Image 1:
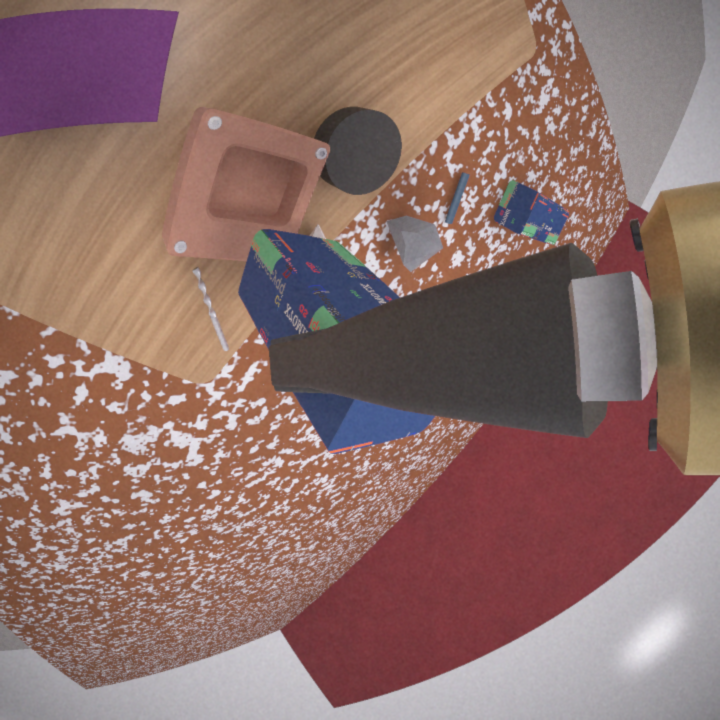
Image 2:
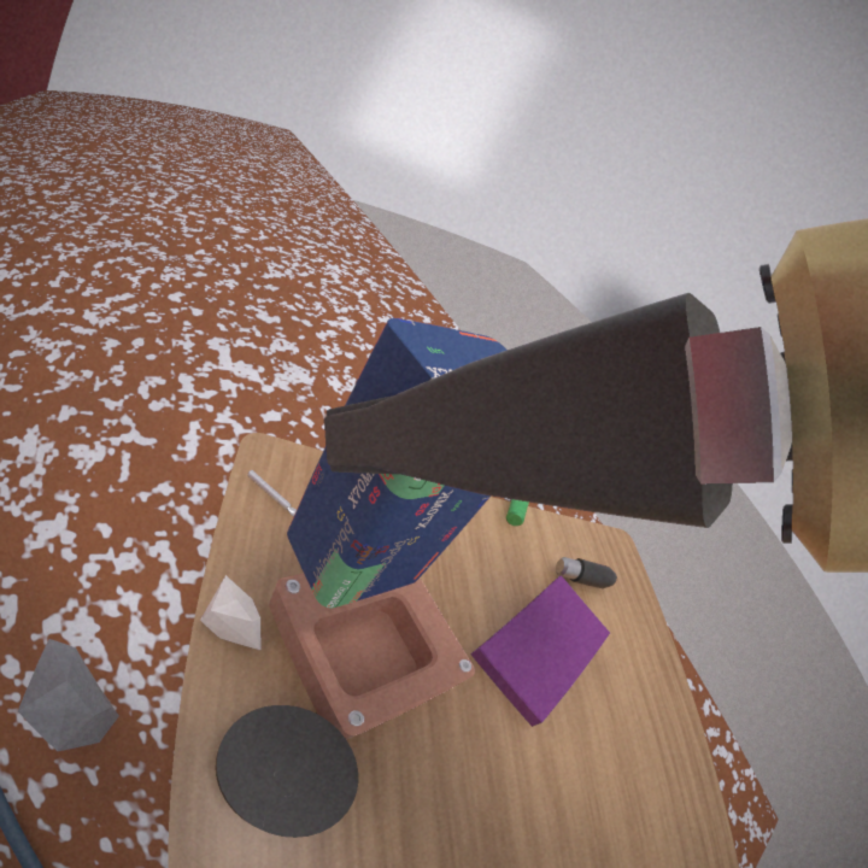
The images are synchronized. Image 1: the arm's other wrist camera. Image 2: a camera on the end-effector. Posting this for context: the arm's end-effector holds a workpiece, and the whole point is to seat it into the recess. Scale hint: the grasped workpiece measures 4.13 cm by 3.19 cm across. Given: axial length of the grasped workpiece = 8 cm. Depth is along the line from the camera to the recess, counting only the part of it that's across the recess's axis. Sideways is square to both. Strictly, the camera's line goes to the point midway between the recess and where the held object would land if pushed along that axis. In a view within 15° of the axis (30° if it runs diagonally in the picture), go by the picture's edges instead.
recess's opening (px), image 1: (260, 189)
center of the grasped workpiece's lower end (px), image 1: (290, 269)
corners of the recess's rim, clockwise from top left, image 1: (228, 144), (312, 166), (288, 229), (206, 217)
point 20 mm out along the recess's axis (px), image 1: (278, 202)
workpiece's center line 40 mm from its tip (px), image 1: (335, 323)
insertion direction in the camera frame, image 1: [-0.56, -0.61, 0.56]
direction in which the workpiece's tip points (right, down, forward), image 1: [-0.51, -0.64, 0.58]
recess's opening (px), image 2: (376, 642)
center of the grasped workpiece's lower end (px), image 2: (354, 555)
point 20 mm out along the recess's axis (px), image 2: (396, 623)
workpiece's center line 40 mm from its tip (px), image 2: (405, 479)
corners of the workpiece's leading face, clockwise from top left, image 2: (282, 527), (381, 511), (422, 580), (321, 611)
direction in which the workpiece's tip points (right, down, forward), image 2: [-0.47, 0.71, 0.52]
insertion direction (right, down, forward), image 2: [-0.45, 0.69, 0.56]
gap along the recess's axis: 32 mm
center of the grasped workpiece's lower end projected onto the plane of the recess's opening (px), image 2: (328, 595)
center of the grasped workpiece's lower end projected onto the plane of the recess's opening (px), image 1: (263, 240)
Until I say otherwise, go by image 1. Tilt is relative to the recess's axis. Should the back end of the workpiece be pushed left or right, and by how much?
Right, 3°
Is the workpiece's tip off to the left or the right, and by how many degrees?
The right, 3°
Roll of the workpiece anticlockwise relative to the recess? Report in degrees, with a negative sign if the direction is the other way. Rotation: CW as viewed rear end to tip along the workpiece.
1
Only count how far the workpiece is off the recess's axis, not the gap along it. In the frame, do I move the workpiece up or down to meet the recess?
up
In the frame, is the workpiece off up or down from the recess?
down
